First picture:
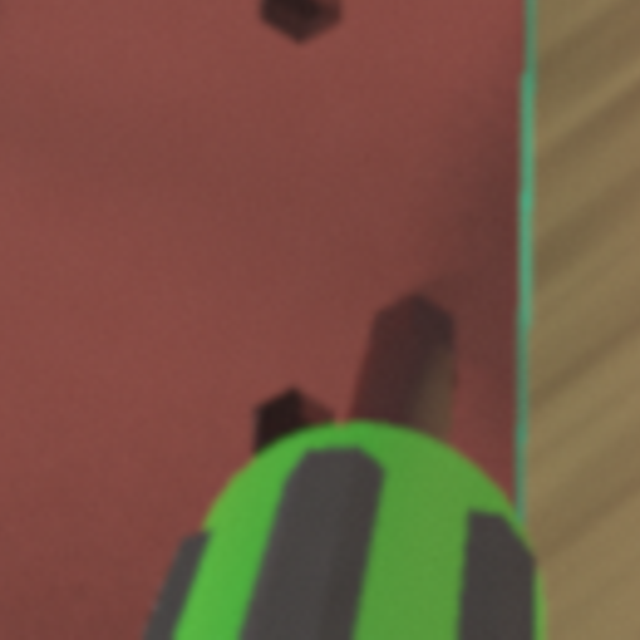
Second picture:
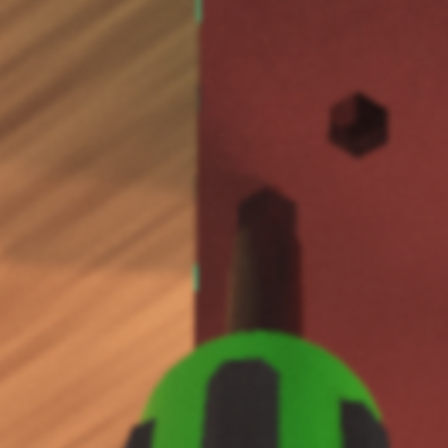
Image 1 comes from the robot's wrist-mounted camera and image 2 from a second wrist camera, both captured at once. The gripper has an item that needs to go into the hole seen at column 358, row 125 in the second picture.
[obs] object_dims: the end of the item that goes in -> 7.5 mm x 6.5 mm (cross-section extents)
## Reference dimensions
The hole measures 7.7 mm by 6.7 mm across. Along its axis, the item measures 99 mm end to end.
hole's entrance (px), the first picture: [292, 432]
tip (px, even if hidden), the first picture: [415, 337]
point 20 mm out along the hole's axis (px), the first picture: [274, 539]
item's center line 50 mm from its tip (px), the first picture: [369, 584]
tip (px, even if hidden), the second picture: [267, 217]
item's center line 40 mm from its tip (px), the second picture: [262, 383]
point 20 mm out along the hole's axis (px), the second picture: [358, 177]
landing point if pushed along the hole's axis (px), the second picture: [269, 206]
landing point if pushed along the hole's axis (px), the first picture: [416, 320]

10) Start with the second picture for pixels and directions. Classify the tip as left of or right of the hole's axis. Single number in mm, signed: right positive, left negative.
-9

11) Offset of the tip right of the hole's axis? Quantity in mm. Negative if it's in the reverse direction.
-9

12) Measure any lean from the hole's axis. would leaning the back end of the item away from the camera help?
no

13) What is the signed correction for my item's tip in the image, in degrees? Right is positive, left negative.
2°

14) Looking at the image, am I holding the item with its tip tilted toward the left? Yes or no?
Yes

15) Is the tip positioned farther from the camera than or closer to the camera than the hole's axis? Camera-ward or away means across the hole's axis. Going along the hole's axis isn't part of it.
farther

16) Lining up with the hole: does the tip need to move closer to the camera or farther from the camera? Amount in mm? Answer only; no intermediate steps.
closer, 10 mm

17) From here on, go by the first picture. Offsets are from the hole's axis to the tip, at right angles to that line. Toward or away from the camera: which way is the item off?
Toward the camera

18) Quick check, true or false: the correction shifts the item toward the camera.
False
